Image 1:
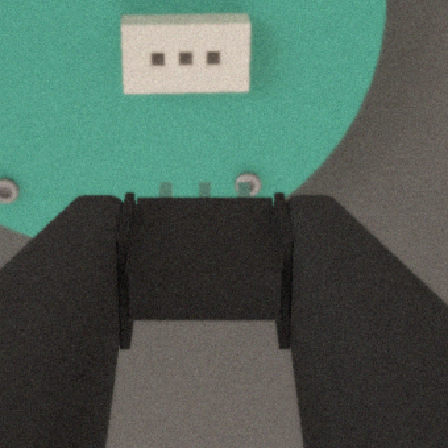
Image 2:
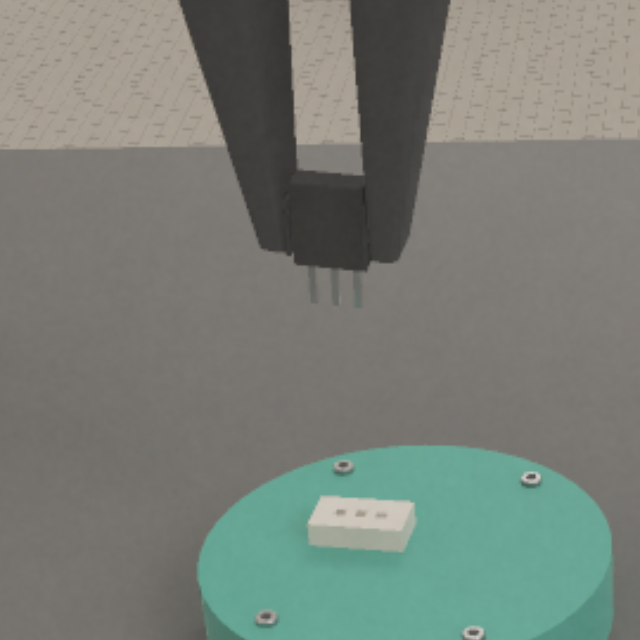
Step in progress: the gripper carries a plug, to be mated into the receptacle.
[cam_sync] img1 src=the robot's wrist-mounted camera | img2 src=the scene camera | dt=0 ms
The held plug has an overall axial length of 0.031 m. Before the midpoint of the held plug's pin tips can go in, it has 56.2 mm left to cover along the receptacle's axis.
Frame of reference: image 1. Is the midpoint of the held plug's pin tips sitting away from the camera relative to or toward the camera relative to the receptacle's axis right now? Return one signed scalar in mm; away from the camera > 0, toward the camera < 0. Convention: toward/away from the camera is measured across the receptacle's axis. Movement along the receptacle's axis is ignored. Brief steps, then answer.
Image 1: tip at [204, 186], receptacle at [186, 59]
Image 2: tip at [337, 304], receptacle at [360, 513]
Let g be the gap along the axis, d the offset away from image 1's camera, and s the offset to the right in image 1
s ≈ 0.2 mm
In image 1 it looks 16.8 mm out along the axis: 0.34 g + 0.94 d = 16.8
In image 2 it looks 46.7 mm out along the axis: 0.85 g + 0.51 d + 0.1 s = 46.7
Solving: g = 56.4 mm, d = -2.5 mm
=> -2.5

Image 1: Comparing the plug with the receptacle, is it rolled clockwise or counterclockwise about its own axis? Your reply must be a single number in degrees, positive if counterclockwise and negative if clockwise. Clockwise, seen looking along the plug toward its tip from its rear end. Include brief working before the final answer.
Across its tip, its midline runs from [160, 186] to [249, 186]
Matched to the receptacle, that would run from [160, 186] to [249, 186]
So it's rolled about 0°
=> 0

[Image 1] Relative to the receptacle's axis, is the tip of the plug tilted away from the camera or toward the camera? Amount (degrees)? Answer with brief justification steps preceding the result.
If it were straight, the plug would be seen about 27° from end-on
It's seen about 21° from end-on
Its rear end leans 27 - 21 = 6° toward the camera, so its tip points away from the camera
=> away, 6°
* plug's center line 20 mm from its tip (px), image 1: [204, 250]
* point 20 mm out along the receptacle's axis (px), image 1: [191, 100]
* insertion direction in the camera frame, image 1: [-0.06, -0.48, 0.88]
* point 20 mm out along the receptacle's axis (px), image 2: [353, 440]
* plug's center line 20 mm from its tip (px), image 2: [331, 225]
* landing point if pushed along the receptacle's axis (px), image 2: [358, 518]
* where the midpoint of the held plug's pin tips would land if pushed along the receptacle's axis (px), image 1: [185, 46]

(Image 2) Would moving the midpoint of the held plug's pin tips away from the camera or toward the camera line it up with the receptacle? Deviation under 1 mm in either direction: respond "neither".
away

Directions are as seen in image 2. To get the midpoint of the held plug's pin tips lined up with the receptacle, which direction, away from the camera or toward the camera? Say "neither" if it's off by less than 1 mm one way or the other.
away
